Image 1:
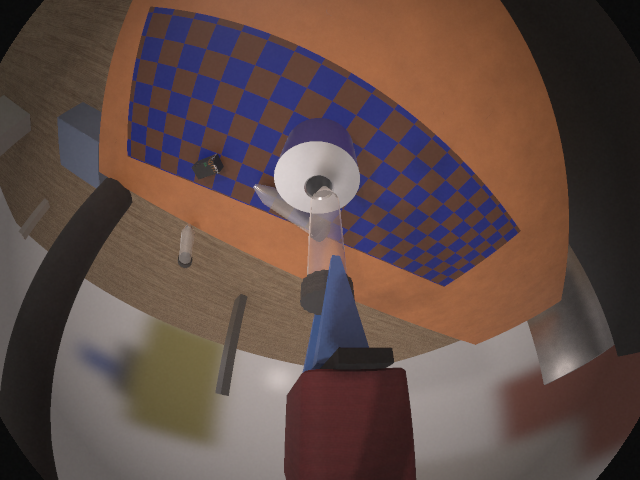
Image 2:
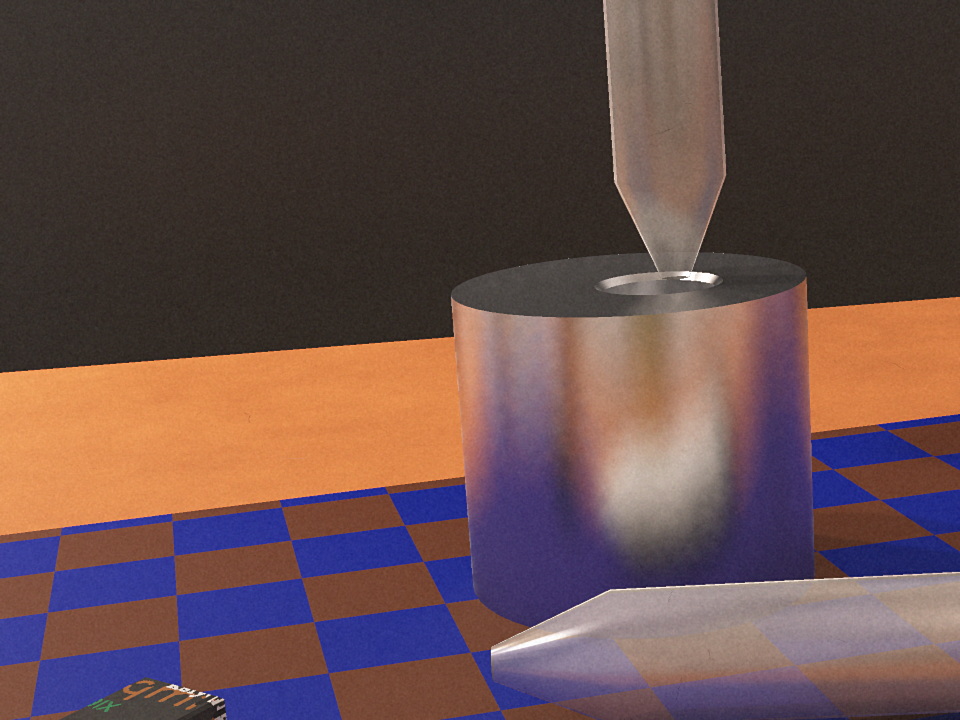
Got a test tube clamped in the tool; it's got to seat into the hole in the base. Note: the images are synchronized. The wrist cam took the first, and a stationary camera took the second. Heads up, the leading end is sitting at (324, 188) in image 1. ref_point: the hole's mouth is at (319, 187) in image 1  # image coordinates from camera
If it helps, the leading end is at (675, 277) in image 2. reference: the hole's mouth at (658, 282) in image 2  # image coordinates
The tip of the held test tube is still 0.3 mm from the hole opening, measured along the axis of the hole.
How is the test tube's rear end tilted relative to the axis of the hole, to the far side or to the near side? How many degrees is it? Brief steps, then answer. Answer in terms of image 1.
If it were straight, the test tube would be seen about 34° from end-on
It's seen about 32° from end-on
Its rear end leans 34 - 32 = 2° to the near side, so its leading end points to the far side
Answer: Near side, 2°

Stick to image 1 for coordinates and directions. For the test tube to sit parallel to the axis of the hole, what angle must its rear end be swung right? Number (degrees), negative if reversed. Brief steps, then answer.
Leading end at (324, 188)
50 mm back along its center line: (325, 222)
If it were straight, that would be at (323, 224)
The difference has a component of 2.0 px right
At about 1.26 px/mm, that's 2.0 / 1.26 = 1.6 mm
Its rear end leans asin(1.6 / 50) = 2° that way, so its leading end points left
Answer: -2
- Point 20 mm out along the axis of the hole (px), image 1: (318, 200)
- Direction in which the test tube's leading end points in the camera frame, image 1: [0.00, -0.70, 0.71]
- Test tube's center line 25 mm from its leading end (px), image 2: (669, 168)
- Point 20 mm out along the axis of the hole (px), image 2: (654, 195)
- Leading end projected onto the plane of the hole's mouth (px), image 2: (675, 279)
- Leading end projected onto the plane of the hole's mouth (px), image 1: (324, 188)

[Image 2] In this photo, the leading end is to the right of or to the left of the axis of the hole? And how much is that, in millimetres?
Right, 4.0 mm
